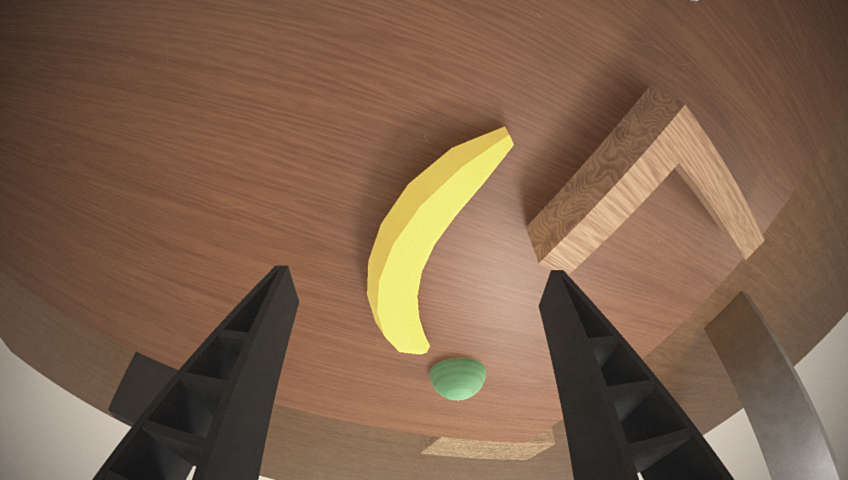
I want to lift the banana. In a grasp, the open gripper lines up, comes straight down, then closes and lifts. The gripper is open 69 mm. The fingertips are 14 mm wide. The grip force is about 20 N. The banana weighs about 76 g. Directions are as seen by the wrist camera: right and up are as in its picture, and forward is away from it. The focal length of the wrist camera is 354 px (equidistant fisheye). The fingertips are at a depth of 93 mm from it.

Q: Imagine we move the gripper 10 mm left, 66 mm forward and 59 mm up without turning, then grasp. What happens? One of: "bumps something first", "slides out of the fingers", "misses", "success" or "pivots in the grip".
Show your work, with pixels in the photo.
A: Open fingertips: (326, 142) and (473, 143)
Their height above the table: 4 mm
Way in: a finger hits the banana at (476, 170).
Answer: bumps something first

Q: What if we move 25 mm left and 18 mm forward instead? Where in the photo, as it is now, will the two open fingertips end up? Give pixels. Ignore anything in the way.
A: (246, 275) and (449, 282)

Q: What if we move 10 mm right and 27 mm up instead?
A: (328, 186) and (576, 193)

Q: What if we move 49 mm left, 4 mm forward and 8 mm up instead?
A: (167, 251) and (365, 258)

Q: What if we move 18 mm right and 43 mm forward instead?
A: (378, 271) and (551, 272)
